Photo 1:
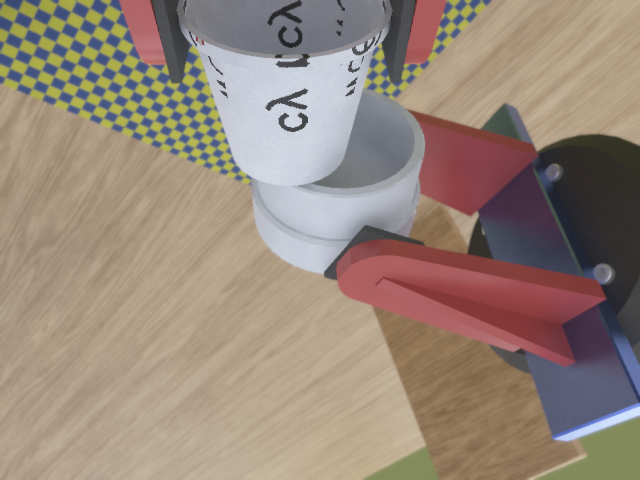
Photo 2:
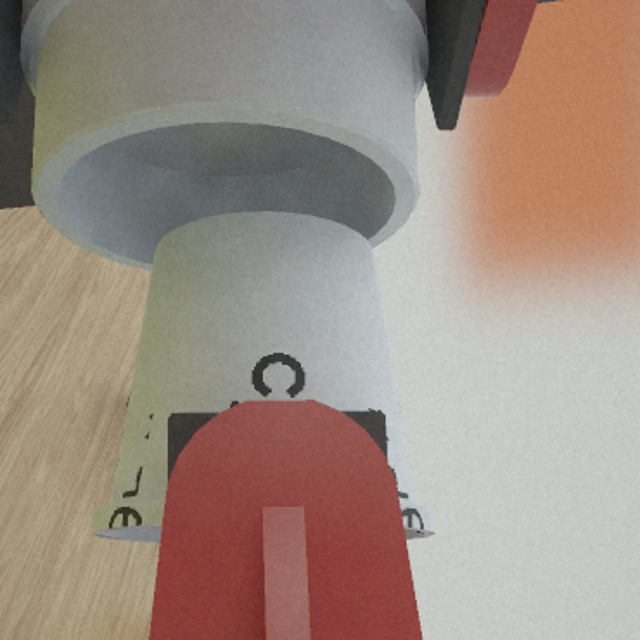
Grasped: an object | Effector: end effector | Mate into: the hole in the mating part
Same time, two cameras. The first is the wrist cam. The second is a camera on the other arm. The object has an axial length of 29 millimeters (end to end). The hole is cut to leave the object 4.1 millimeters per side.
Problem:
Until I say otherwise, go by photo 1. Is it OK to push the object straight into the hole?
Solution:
Not yet. Shift the object 0.010 m to the right and 0.004 m away from the viewer. Then guide it straight in.
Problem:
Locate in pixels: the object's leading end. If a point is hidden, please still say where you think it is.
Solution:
[288, 145]
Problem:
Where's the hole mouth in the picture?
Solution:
[339, 134]
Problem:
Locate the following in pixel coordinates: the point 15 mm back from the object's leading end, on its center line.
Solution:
[287, 79]
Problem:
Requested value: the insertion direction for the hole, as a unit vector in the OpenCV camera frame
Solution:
[-0.03, 0.62, 0.79]
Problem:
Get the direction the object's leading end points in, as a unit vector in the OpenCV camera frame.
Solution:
[-0.03, 0.63, 0.77]
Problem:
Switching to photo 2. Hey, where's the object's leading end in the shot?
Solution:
[264, 258]
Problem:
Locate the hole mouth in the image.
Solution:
[228, 211]
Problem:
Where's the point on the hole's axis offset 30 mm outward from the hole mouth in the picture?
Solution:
[230, 539]
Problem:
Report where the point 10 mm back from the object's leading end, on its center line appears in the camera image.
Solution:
[264, 350]
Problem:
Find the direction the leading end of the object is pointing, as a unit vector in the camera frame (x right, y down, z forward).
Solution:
[0.00, -0.98, 0.21]
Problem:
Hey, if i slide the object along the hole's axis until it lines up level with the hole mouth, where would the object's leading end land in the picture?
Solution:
[264, 255]
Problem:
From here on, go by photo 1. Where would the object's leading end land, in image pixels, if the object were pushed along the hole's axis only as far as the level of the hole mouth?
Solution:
[288, 147]
